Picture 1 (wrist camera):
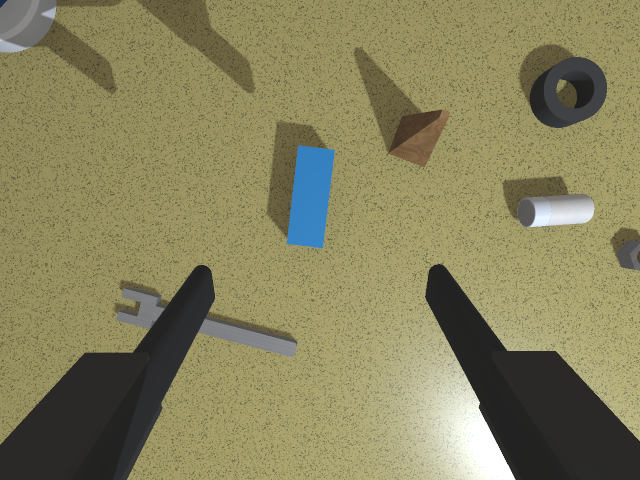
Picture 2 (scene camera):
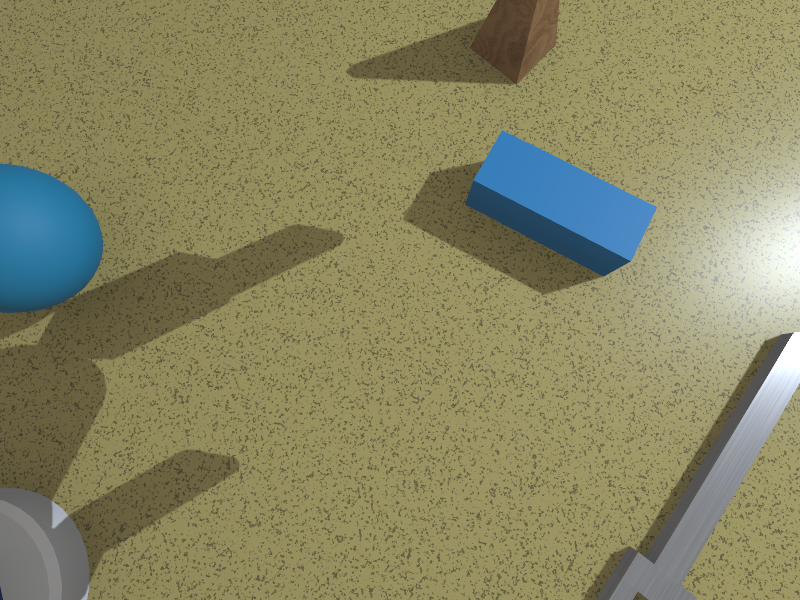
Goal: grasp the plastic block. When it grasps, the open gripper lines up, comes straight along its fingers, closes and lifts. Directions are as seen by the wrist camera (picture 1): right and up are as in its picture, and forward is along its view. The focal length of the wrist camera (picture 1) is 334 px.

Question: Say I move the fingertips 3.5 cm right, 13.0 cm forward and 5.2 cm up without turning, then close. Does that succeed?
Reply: No
